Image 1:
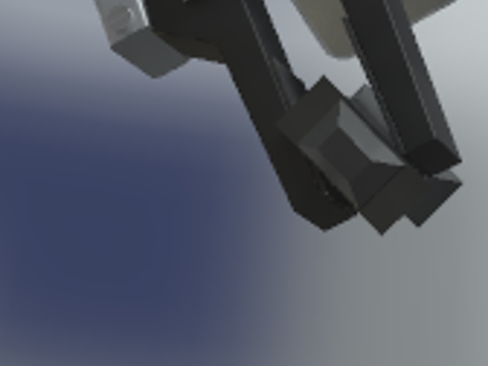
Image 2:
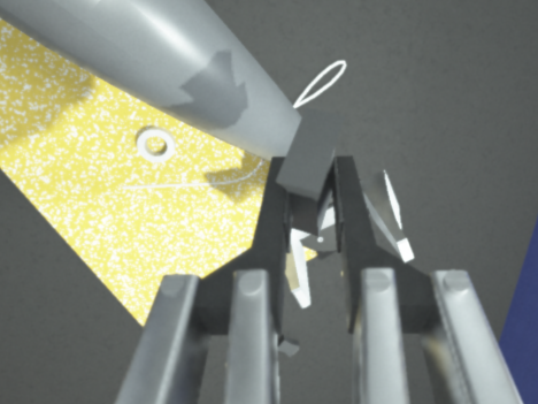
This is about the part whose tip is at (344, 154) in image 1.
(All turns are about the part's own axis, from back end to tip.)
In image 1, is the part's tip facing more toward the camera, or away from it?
Toward

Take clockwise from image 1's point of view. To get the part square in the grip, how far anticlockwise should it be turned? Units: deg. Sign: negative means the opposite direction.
-18
